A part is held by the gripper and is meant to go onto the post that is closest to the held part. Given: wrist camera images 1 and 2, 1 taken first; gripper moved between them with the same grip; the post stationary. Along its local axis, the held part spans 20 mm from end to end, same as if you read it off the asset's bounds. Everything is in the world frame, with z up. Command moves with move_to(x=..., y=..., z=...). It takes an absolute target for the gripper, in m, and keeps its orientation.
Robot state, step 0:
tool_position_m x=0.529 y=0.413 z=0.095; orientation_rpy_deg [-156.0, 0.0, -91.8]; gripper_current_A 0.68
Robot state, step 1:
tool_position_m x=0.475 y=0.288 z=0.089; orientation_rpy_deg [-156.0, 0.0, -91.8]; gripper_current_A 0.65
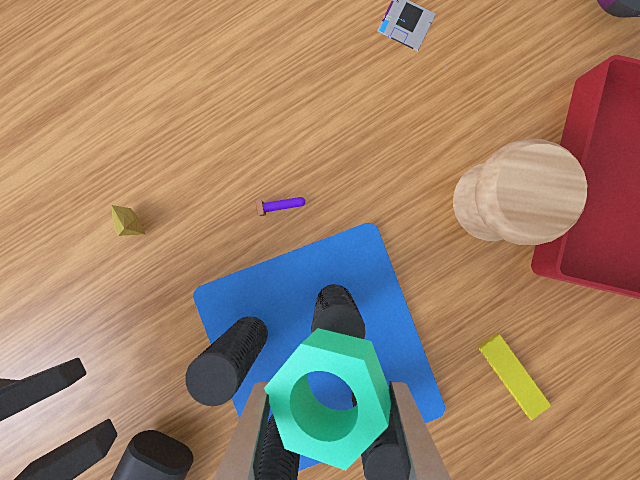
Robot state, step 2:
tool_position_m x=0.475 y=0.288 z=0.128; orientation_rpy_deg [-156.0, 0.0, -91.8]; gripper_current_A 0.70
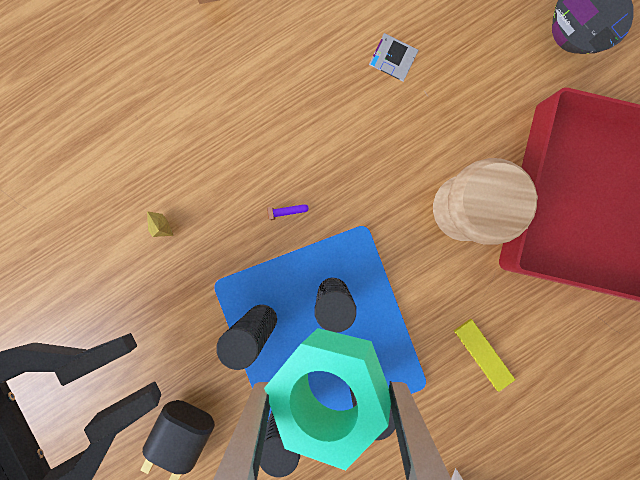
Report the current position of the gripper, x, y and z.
x=0.475 y=0.288 z=0.128
